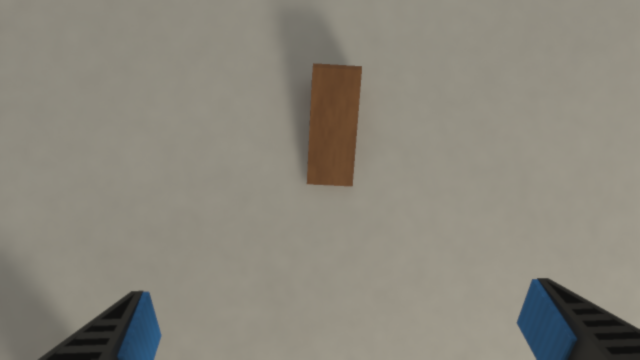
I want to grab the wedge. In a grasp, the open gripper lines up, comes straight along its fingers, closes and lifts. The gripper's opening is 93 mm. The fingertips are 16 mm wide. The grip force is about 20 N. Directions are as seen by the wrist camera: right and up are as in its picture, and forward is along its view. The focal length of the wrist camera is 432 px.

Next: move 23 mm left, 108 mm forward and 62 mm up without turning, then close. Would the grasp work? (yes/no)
yes
